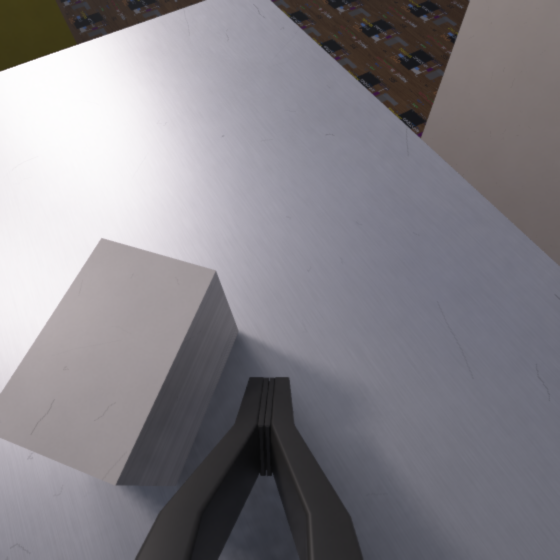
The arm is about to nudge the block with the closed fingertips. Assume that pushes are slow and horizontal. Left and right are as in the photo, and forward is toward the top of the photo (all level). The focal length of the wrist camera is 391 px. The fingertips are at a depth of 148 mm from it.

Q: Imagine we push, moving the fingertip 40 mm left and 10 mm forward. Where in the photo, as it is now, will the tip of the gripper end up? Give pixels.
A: (167, 375)

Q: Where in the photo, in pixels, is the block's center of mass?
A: (140, 367)

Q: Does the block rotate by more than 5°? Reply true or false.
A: false

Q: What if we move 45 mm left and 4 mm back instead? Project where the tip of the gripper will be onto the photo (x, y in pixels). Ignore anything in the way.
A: (152, 410)
